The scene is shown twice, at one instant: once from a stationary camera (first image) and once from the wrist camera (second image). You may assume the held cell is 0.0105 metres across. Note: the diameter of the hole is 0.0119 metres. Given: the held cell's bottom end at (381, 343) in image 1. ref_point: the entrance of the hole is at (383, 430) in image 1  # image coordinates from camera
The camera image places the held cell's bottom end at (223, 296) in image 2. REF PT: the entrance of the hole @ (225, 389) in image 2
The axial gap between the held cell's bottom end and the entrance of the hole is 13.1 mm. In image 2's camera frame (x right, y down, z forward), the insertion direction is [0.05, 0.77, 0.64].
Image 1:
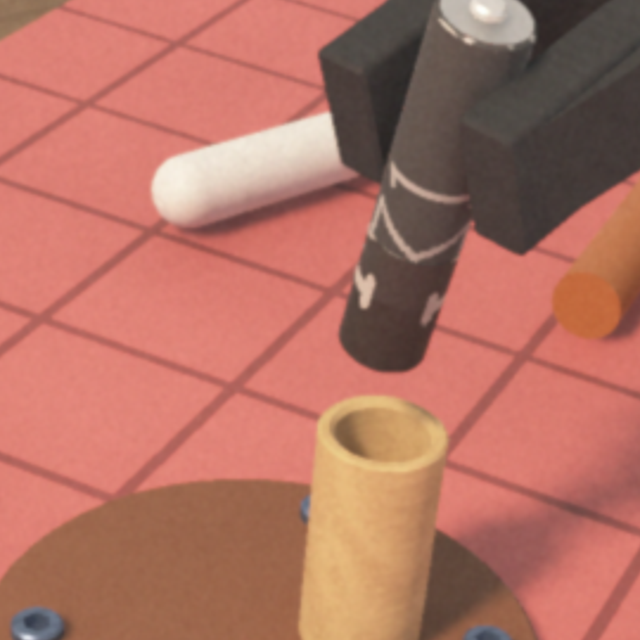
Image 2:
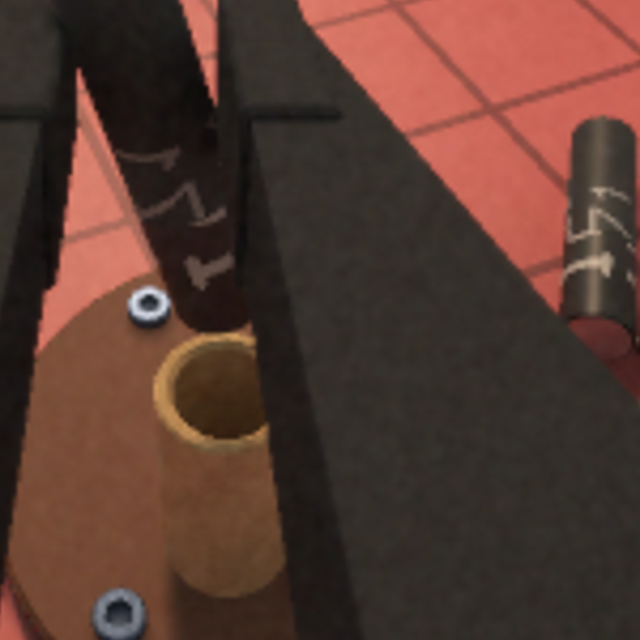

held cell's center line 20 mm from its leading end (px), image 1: (425, 207)
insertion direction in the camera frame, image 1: [-0.11, 0.74, 0.67]
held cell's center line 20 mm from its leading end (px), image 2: (174, 161)
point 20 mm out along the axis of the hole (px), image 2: (225, 270)
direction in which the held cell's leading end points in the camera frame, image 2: [0.27, 0.76, 0.59]
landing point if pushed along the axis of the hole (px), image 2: (223, 371)
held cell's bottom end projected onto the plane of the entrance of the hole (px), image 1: (370, 437)
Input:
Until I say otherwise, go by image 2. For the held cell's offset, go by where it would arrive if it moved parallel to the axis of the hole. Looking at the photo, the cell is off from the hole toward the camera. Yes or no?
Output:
No
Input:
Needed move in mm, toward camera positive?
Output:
2.3 mm
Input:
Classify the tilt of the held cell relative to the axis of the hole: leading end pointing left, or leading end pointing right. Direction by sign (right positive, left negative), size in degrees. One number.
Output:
13.1
